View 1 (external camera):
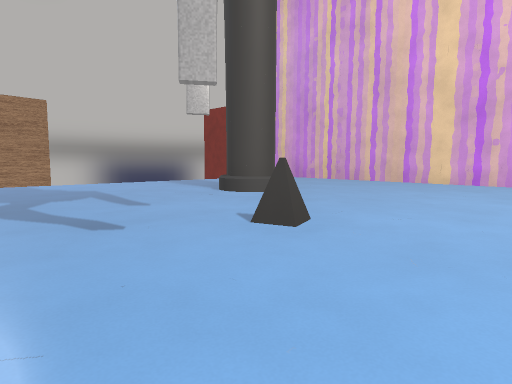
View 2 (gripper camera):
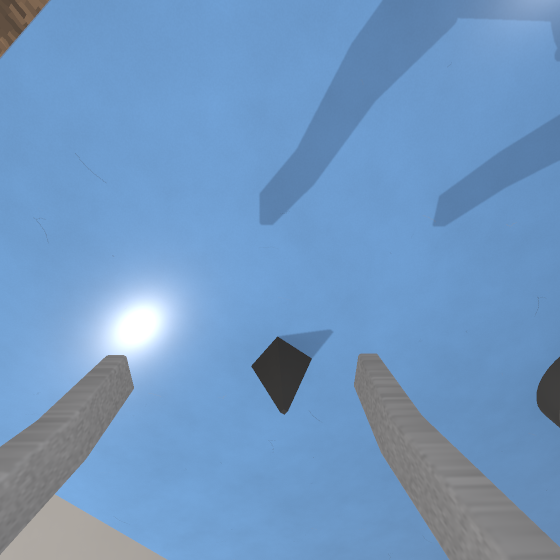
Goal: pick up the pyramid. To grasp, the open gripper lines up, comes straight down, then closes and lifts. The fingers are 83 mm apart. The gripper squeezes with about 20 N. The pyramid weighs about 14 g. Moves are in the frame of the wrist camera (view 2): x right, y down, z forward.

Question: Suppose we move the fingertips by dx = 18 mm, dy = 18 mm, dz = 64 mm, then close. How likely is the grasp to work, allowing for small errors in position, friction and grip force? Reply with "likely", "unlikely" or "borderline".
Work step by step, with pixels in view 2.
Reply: Open fingertips: [221, 364] and [354, 362]
Their height above the table: 19 mm
Way in: clear.
The fingers overlap it by 13 mm from their tips.
They meet a corner or a slope.
That's too steep for friction to hold.
Answer: unlikely
